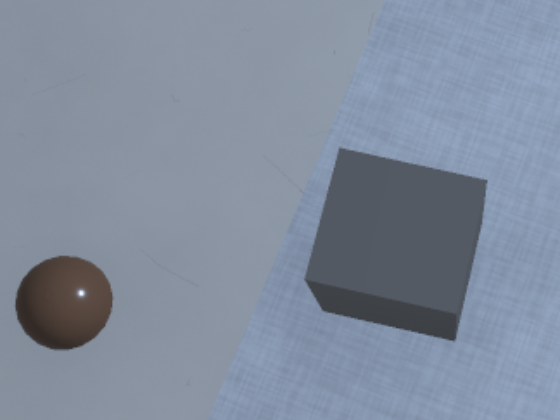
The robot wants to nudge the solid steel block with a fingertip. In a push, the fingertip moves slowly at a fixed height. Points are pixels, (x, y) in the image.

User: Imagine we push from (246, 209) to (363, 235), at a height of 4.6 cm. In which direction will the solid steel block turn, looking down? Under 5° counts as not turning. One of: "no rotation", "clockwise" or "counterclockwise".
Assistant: no rotation
